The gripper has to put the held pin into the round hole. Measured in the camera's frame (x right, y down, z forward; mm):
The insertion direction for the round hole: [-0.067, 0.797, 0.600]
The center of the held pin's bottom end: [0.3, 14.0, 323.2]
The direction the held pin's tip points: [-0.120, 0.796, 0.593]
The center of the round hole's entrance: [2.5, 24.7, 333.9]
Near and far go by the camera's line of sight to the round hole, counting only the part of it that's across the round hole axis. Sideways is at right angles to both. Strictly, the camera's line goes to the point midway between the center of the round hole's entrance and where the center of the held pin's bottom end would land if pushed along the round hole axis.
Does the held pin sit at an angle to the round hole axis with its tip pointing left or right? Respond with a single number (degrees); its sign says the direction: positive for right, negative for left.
-3

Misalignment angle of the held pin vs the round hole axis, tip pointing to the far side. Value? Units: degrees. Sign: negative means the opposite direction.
0

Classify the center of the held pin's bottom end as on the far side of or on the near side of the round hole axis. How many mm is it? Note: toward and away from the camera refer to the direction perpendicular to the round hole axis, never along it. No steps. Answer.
near side, 2.4 mm

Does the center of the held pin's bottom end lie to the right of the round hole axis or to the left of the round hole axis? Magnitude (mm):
left, 3.1 mm
